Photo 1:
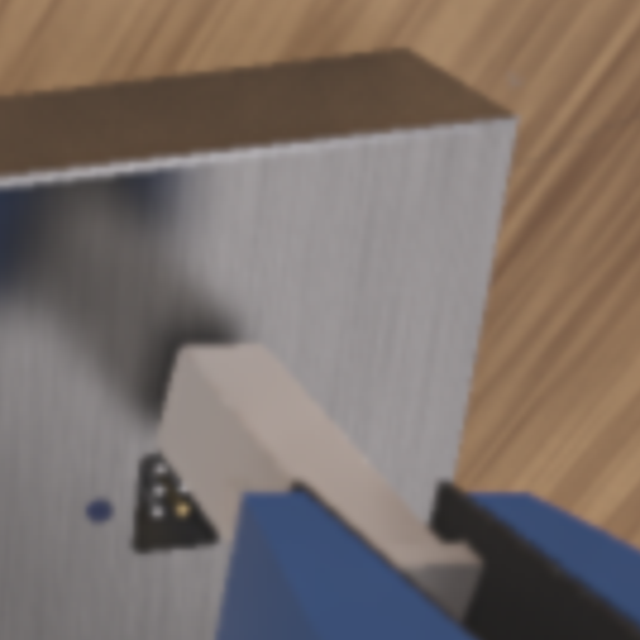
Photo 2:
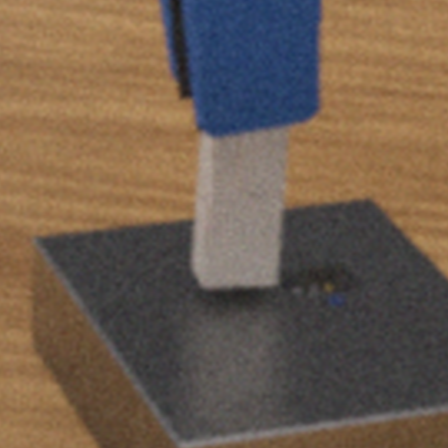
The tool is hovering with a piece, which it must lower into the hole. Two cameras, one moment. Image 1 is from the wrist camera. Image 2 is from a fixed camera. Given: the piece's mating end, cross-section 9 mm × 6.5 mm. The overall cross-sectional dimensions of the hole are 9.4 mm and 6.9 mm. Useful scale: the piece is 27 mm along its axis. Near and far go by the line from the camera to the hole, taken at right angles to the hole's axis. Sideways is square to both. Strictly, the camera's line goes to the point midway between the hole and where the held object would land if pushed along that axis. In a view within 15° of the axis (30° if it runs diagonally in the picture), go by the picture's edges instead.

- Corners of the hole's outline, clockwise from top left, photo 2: (270, 272), (342, 263), (364, 287), (290, 296)

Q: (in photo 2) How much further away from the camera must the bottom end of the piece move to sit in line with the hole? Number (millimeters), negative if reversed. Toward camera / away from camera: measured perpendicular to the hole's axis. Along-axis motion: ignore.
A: 3.2

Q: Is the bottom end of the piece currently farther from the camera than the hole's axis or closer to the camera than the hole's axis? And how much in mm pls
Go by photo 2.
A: 3.2 mm closer
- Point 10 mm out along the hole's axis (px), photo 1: (239, 578)

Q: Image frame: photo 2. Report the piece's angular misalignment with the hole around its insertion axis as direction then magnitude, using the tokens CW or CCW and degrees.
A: CW 7

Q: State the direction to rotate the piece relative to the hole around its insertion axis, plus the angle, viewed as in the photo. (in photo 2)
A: counterclockwise, 7°

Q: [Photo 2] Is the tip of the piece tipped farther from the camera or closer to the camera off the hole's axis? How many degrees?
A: 1 degree closer
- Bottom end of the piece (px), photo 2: (234, 276)
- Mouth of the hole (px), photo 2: (317, 280)
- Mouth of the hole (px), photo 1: (180, 500)
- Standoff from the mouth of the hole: 1.5 mm
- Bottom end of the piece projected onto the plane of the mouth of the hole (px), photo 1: (200, 385)
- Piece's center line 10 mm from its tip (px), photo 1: (272, 474)

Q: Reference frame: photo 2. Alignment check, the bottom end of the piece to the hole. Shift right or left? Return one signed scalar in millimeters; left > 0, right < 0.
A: -9.8
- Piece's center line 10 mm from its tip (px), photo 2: (240, 197)
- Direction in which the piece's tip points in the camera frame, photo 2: [-0.08, 0.84, 0.54]

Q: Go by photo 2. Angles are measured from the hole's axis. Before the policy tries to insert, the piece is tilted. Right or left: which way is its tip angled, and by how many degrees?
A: Left, 2 degrees

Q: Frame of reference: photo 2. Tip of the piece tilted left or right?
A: Left
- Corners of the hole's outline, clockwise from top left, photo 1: (139, 454), (230, 444), (219, 545), (130, 555)
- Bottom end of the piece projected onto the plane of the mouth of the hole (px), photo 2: (233, 287)
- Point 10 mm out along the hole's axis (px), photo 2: (321, 202)
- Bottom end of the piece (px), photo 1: (208, 395)
